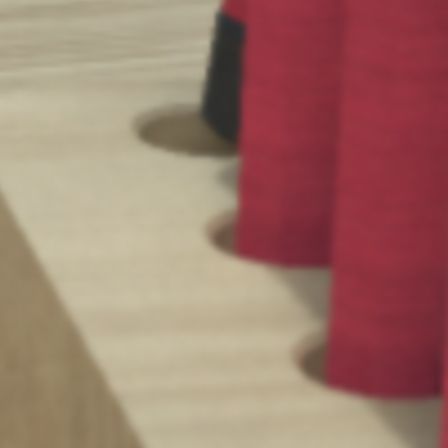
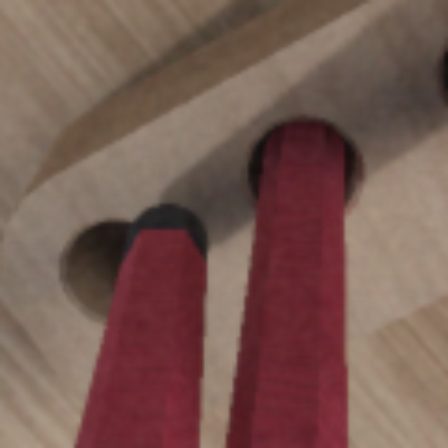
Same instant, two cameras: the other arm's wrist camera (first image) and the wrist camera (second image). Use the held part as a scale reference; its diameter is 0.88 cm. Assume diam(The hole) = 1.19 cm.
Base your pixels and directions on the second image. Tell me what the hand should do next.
Swing the held part's back end 8° away from the viewer, pivoting on its leading end. Shift the held part 4.1 mm to the left and 6.3 mm away from the viewer. Then slide it straight in.
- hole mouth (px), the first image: (211,129)
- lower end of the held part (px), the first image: (252,130)
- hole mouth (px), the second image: (118,272)
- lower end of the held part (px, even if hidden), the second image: (167,241)
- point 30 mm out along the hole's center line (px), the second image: (76,396)
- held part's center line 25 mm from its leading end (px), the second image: (158,306)
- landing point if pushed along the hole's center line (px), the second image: (170,233)
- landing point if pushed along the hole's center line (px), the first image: (251,160)

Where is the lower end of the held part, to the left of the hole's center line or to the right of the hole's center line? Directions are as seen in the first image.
right

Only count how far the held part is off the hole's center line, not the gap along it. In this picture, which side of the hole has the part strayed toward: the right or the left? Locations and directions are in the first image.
It has strayed toward the right.
